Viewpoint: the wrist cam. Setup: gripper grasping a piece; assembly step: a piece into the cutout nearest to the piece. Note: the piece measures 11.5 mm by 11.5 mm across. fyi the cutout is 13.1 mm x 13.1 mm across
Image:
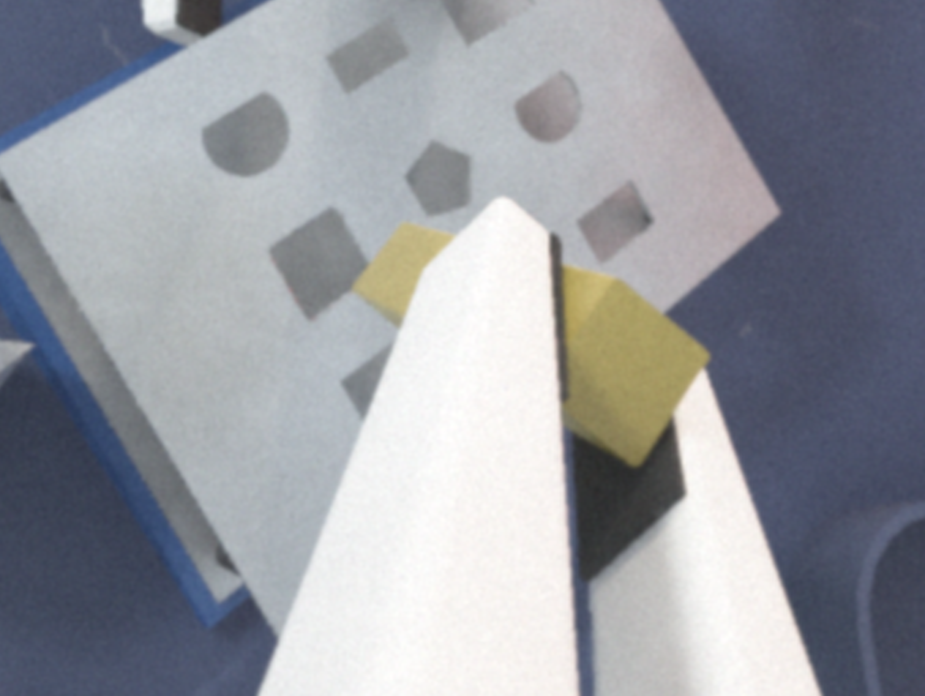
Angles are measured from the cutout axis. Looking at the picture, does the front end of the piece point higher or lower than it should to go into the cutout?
higher
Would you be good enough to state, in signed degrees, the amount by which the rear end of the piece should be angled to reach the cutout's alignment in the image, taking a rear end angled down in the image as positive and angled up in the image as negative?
-5.8°
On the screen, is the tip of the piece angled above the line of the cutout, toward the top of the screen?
Yes
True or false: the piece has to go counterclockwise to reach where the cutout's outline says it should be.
False.
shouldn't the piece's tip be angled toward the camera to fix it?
yes
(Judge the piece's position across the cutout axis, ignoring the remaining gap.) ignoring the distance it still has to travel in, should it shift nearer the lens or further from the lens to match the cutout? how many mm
further from the lens, 1.8 mm
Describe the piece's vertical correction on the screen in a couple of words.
Move it up
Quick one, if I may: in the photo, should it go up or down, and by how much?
Up, 3.4 mm
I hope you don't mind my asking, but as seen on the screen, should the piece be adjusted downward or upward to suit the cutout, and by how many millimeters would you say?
Upward, 3.4 mm
